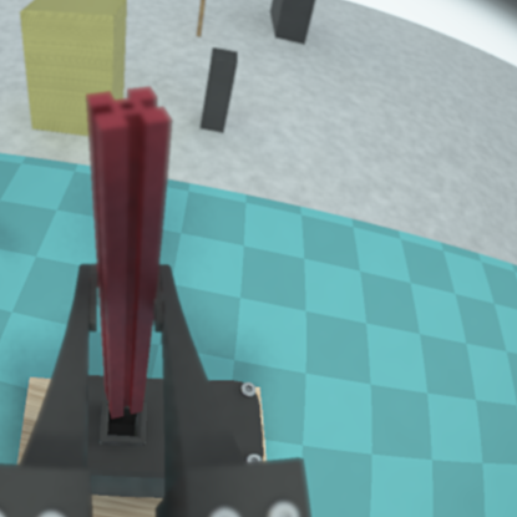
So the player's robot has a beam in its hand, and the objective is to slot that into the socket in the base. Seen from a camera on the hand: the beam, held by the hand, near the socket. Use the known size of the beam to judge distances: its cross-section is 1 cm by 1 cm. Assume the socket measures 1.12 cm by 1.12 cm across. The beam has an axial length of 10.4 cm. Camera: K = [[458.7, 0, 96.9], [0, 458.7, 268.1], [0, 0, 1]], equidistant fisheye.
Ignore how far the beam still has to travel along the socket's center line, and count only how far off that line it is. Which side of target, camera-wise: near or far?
Near.
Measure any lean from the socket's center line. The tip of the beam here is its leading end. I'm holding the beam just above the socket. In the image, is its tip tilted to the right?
Yes
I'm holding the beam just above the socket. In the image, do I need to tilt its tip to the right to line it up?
No
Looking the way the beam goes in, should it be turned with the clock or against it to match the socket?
With it
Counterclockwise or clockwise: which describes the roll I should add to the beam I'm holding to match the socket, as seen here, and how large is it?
Clockwise, 16°.
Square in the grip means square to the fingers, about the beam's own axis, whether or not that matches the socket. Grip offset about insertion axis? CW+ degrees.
-13°
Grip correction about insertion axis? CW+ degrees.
+13°
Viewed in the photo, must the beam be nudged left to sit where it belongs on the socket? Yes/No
No
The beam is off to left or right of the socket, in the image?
Left
